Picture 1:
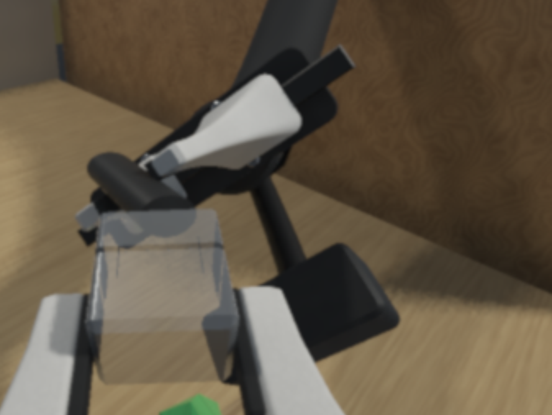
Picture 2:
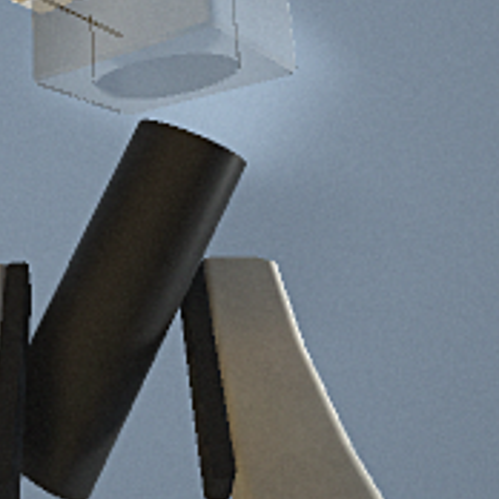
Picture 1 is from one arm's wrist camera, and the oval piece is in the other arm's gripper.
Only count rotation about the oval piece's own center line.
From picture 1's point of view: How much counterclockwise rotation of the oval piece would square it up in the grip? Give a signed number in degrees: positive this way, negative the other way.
-27

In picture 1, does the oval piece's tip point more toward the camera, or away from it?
Toward

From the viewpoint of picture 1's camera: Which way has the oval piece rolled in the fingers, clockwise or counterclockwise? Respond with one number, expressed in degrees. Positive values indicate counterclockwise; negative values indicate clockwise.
27

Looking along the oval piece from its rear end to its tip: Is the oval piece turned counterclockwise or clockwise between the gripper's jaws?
Clockwise

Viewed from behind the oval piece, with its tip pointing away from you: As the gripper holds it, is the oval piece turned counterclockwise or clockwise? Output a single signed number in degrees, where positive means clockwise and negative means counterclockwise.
27
